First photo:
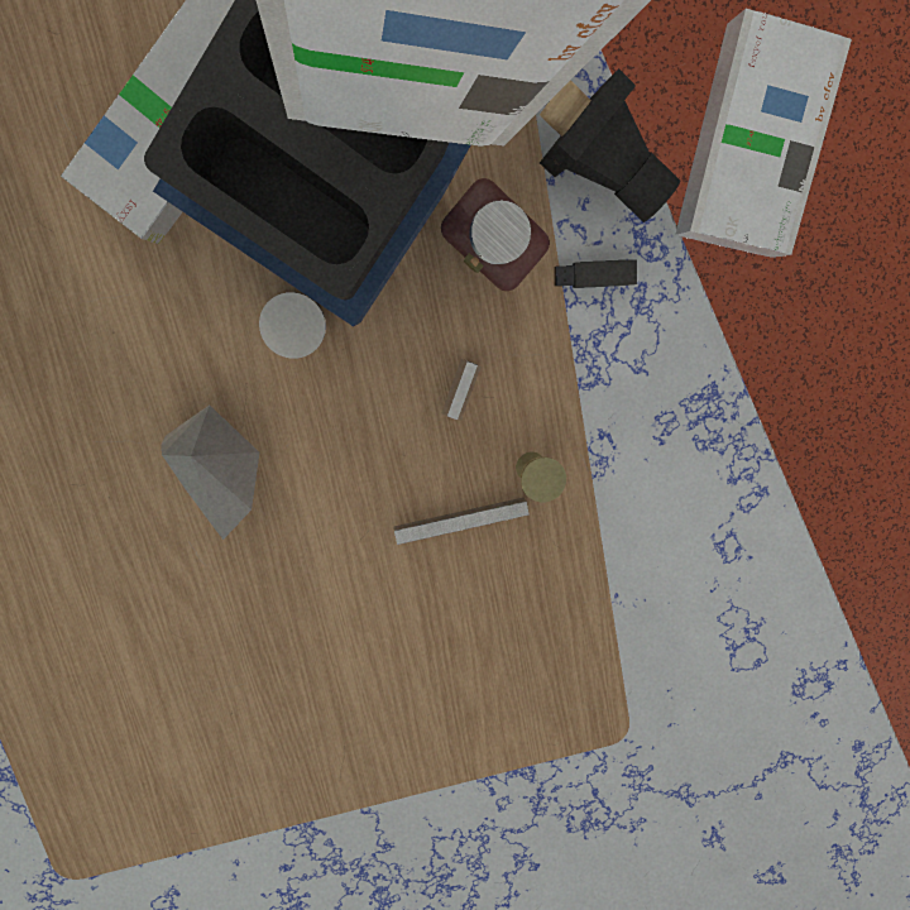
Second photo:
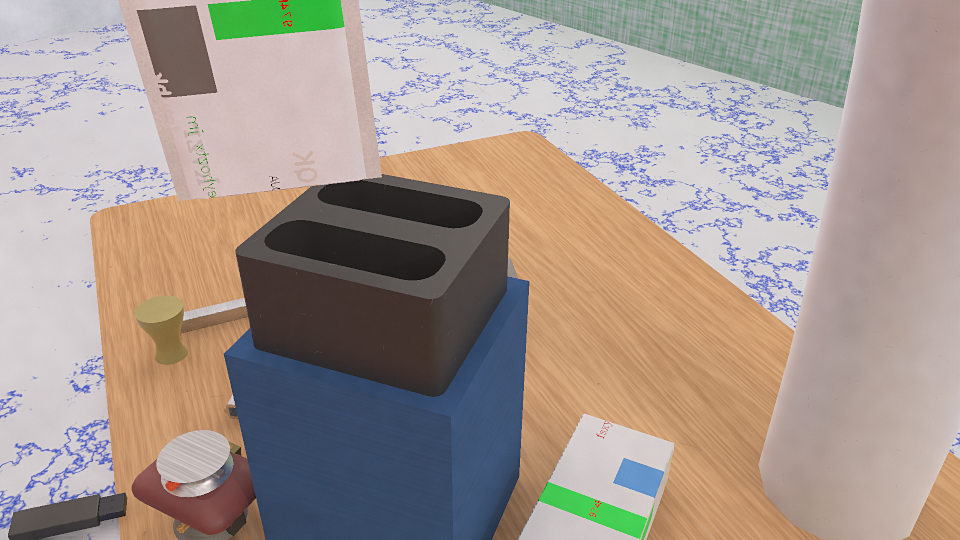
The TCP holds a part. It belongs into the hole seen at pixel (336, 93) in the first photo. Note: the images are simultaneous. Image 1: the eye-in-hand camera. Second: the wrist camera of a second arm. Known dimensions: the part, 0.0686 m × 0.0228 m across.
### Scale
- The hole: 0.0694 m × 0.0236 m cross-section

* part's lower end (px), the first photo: (402,96)
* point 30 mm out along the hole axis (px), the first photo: (329,61)
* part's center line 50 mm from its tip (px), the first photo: (422,32)
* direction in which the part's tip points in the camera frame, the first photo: [-0.17, -0.21, 0.96]
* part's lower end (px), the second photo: (281,175)
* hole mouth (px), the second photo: (353,248)
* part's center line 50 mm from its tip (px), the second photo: (250,31)
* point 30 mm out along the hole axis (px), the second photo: (346,174)
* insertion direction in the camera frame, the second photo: [-0.01, 0.83, 0.55]
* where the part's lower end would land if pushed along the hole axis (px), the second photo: (291,243)
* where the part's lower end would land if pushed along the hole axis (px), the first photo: (399,121)

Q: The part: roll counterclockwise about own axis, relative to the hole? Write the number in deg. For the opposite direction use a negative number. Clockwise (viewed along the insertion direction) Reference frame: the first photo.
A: 30

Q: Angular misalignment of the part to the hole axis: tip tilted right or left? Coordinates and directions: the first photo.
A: left

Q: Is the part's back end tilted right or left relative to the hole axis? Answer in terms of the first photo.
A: right

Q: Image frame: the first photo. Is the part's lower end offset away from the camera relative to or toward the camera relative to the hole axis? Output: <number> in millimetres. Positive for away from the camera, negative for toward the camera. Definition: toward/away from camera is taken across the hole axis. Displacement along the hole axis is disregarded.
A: -9.1

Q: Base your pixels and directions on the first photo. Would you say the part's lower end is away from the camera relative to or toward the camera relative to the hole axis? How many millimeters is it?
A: toward, 9.1 mm
